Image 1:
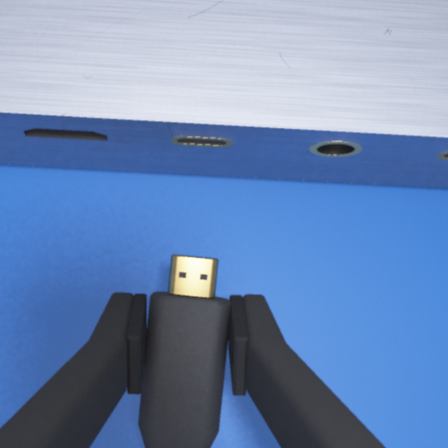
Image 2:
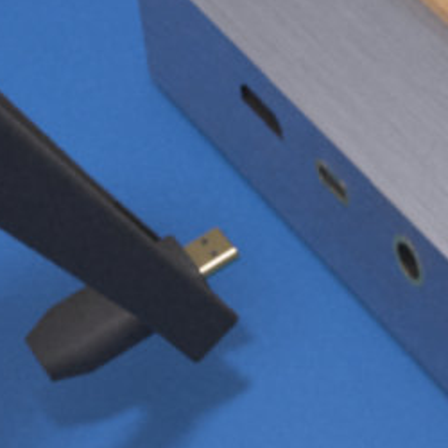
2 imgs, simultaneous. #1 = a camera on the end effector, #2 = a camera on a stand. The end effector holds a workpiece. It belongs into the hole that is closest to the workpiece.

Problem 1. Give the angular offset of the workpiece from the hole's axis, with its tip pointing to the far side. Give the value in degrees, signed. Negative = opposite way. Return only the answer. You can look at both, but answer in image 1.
-13.4

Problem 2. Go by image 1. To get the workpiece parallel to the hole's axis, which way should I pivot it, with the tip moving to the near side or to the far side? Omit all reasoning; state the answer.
Far side

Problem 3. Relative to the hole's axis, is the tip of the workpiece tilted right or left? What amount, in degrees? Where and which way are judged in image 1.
Right, 3.1°

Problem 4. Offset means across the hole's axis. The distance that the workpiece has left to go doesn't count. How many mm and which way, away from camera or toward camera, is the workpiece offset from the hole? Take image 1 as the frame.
3 mm away from the camera.

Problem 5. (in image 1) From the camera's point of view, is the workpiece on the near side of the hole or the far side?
The far side.

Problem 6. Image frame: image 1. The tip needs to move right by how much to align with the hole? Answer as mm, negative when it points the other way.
0
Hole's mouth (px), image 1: (201, 141)
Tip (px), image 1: (195, 256)
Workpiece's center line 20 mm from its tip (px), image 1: (184, 369)
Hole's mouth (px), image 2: (332, 182)
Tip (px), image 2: (229, 242)
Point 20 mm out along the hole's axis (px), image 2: (226, 229)
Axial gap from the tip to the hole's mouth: 20 mm
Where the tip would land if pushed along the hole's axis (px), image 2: (333, 195)
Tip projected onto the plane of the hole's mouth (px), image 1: (199, 147)

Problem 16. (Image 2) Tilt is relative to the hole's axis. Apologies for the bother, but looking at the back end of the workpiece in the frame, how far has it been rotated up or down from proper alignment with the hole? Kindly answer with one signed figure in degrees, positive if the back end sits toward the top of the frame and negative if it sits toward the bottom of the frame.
-7.8°

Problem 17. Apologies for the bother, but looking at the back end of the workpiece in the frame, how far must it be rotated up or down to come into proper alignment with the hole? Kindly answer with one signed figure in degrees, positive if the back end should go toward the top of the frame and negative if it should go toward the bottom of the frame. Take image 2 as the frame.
+7.8°
